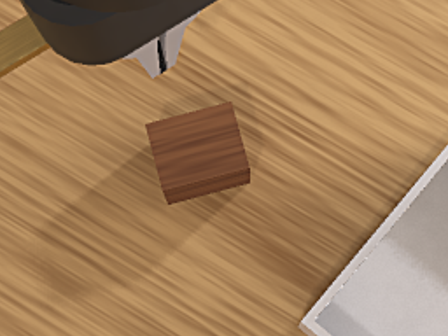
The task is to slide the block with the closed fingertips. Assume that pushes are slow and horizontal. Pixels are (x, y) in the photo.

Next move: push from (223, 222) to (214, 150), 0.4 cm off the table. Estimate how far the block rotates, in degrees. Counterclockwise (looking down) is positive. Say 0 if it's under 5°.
23
